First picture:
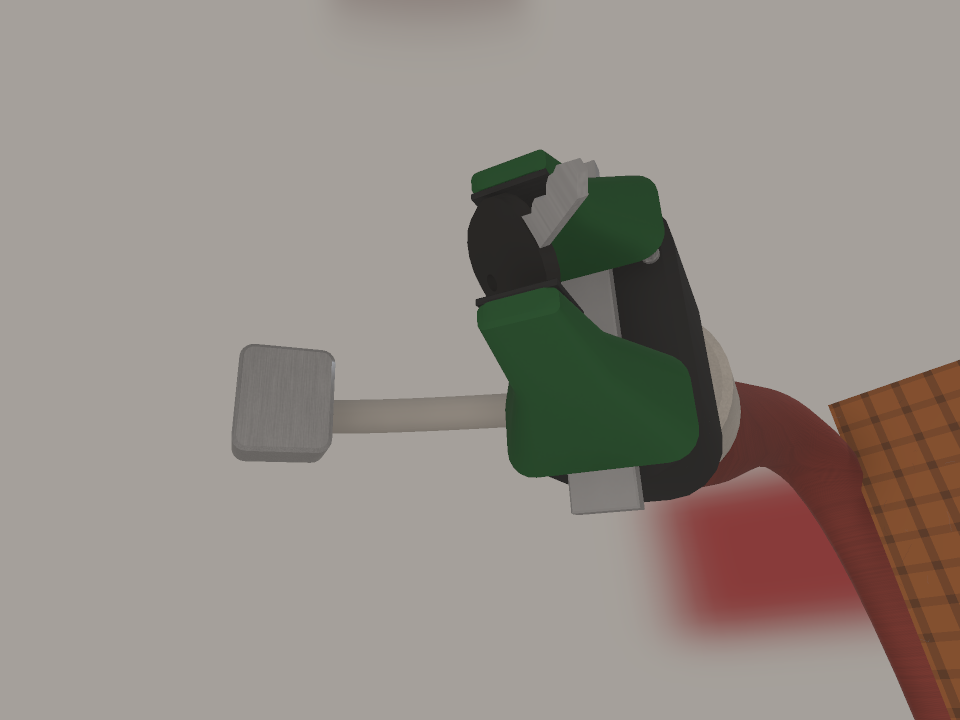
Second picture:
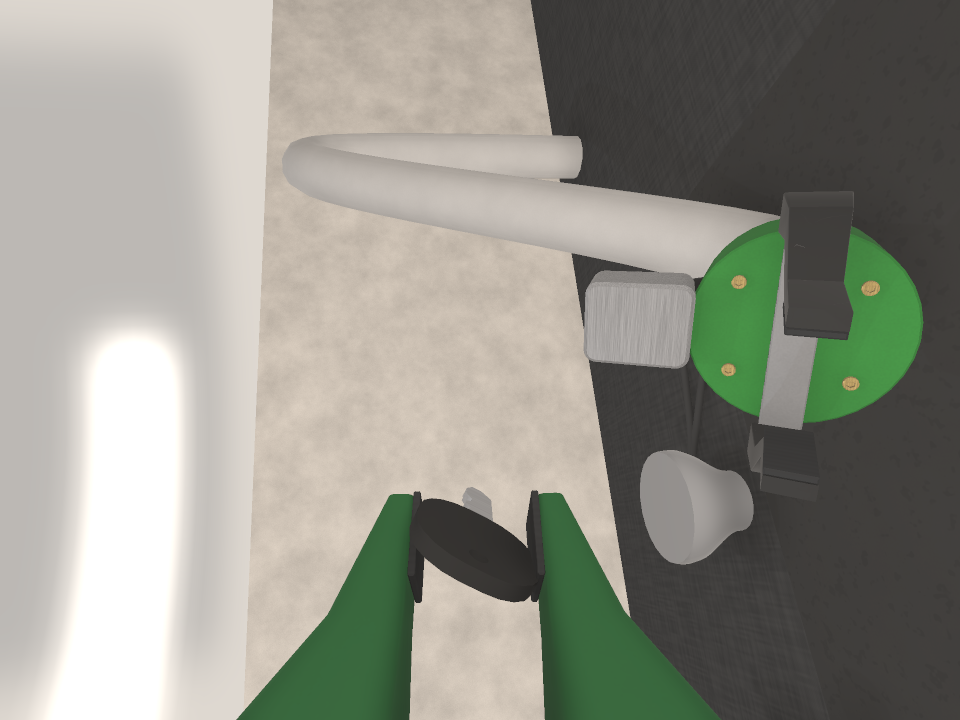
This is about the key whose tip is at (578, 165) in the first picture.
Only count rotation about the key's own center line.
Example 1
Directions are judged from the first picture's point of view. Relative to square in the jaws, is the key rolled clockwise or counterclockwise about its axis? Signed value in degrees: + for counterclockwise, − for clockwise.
28

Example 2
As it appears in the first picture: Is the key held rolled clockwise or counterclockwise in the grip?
counterclockwise

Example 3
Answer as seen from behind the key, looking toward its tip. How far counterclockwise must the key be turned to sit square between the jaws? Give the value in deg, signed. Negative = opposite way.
28
